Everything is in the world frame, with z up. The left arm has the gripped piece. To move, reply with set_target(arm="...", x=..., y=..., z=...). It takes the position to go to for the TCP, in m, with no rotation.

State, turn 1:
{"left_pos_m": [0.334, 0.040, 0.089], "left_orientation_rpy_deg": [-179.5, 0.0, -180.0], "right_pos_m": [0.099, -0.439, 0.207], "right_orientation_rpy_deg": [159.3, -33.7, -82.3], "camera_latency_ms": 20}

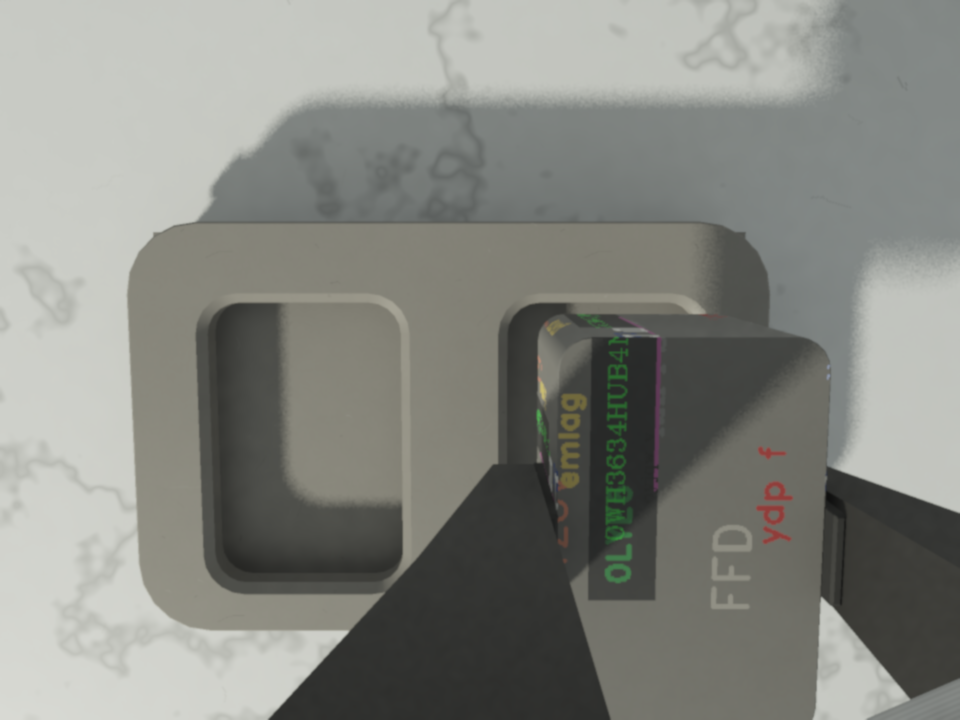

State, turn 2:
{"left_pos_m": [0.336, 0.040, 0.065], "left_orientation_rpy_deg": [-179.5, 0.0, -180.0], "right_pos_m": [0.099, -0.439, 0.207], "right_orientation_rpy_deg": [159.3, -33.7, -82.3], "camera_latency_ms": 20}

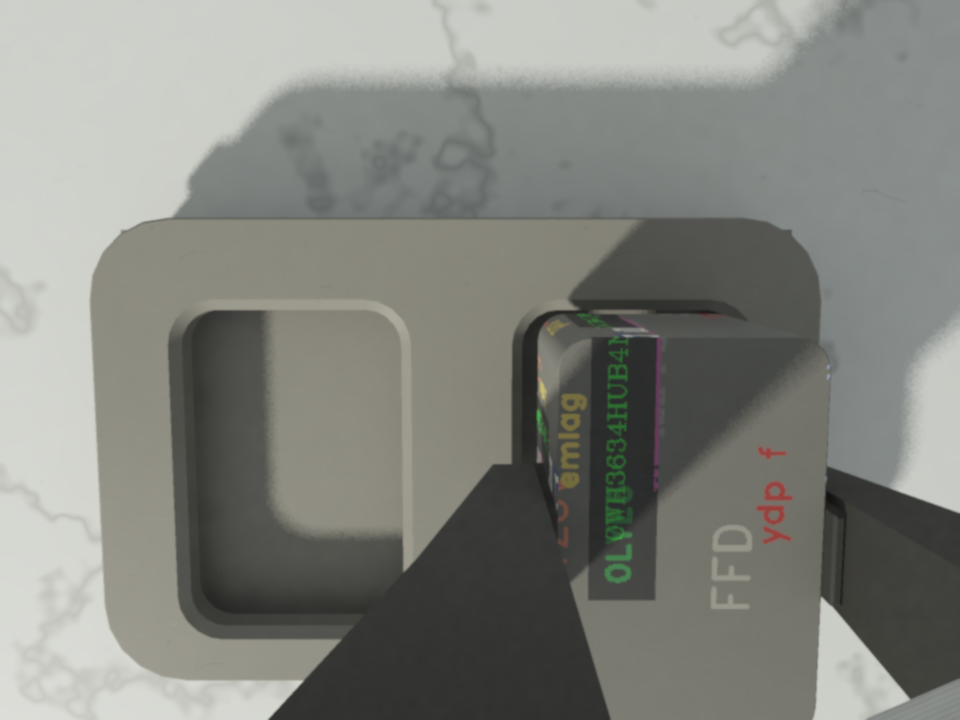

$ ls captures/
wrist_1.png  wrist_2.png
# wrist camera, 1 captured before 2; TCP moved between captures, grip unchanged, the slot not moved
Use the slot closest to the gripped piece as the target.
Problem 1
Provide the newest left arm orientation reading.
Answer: [-179.5, 0.0, -180.0]

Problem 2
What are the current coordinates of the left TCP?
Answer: [0.336, 0.040, 0.065]
